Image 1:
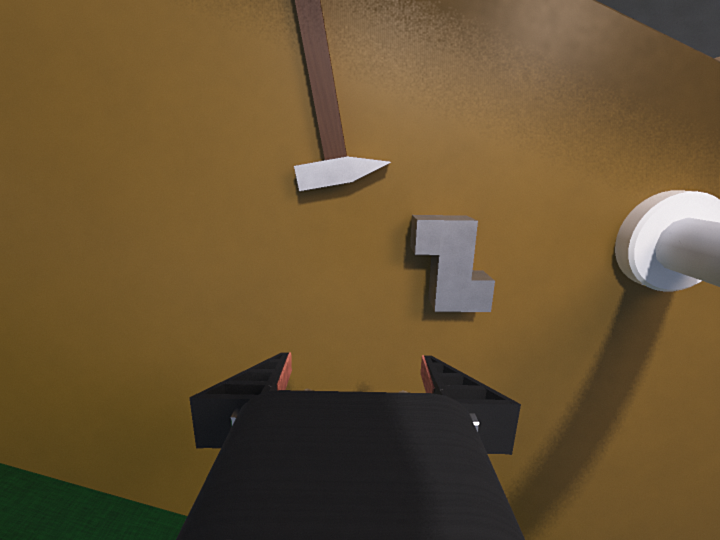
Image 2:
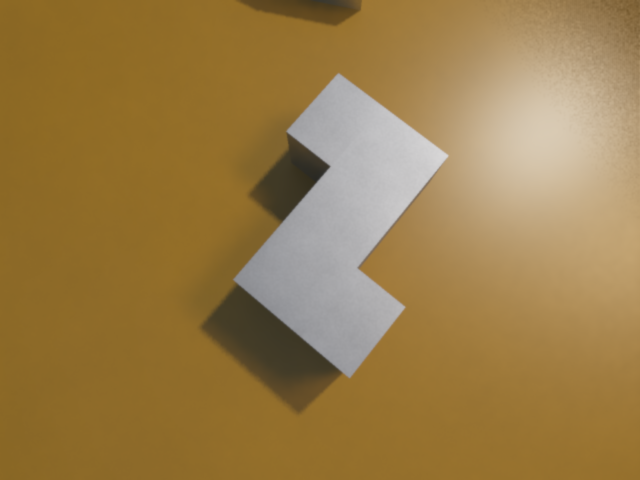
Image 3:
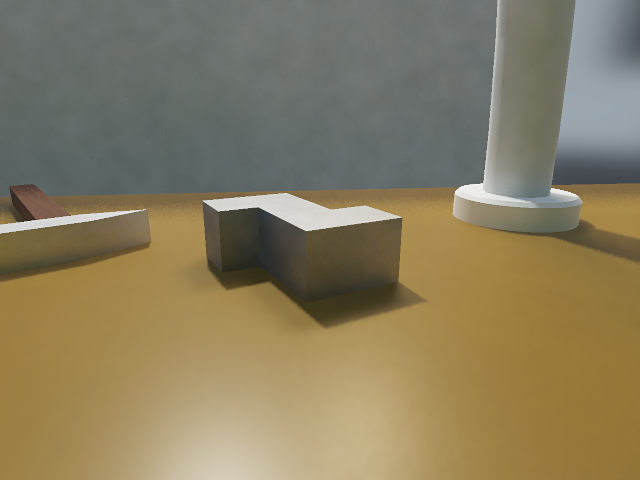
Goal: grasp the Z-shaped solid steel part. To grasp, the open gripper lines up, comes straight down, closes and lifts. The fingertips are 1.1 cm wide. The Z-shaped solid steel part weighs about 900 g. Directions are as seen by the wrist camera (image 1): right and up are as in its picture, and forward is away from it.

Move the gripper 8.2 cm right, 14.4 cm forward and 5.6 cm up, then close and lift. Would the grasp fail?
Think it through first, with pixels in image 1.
Open fingertips: (411, 259) and (483, 261)
Their height above the table: 1.0 cm
Way in: clear.
The fingers overlap it by 2.2 cm from their tips.
Width at the pads: 2.9 cm
Once gripped, the pads press on it head-on.
Weight: about 900 g
Center of mass: (451, 262), 0.1 cm horizontally from the middle of where it's gripped
The pads can hold that.
Answer: No.

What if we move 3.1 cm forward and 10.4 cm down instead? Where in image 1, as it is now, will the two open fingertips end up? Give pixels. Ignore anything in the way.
(301, 521) and (411, 523)

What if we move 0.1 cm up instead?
(291, 360) and (421, 363)
